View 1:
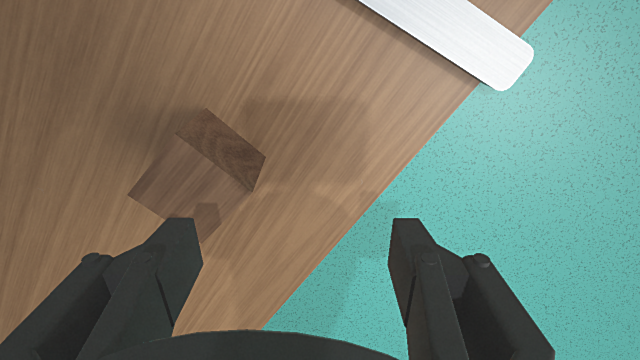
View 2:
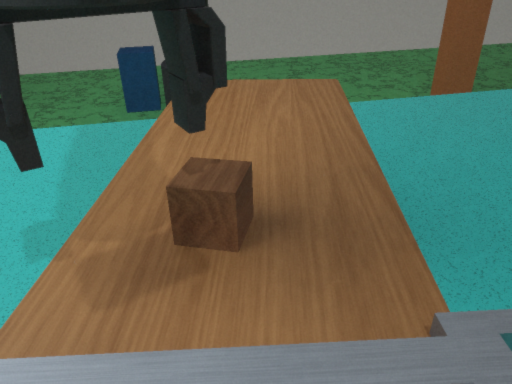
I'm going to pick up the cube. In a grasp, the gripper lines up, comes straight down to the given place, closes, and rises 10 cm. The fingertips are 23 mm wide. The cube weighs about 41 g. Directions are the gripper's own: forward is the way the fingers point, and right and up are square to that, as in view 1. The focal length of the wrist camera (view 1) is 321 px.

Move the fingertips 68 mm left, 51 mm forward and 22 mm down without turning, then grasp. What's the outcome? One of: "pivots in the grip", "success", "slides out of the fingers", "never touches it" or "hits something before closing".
slides out of the fingers
